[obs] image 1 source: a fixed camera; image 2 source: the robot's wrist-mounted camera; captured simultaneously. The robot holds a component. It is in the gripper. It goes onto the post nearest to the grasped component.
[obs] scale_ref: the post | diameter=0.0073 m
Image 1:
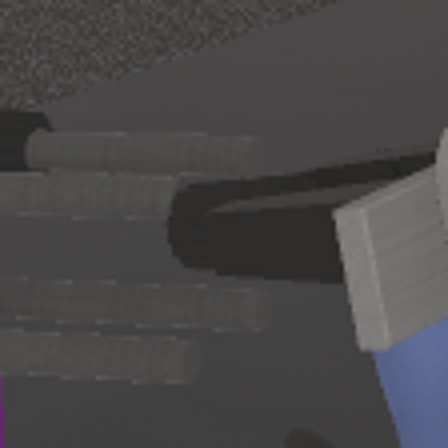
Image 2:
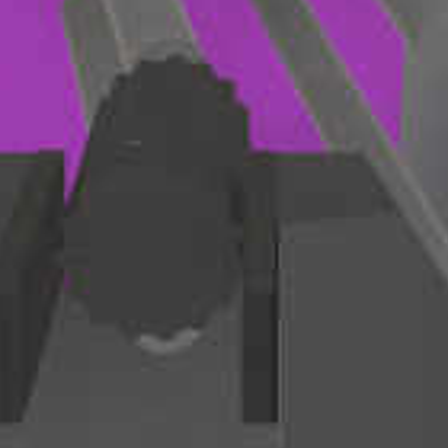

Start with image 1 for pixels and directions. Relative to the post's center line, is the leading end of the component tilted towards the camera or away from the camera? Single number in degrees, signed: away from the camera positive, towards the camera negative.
16

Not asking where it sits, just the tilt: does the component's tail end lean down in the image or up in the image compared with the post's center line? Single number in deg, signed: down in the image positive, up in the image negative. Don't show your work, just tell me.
-5

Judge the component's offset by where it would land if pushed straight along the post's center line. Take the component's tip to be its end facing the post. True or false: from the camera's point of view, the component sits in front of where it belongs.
False

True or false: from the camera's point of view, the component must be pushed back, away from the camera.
False
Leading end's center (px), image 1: (195, 226)
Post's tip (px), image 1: (182, 199)
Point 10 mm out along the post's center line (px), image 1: (234, 200)
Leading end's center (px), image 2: (172, 129)
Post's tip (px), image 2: (168, 73)
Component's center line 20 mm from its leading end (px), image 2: (155, 230)
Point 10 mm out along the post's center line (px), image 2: (188, 129)
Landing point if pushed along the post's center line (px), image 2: (168, 116)
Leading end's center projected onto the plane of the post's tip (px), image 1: (184, 226)
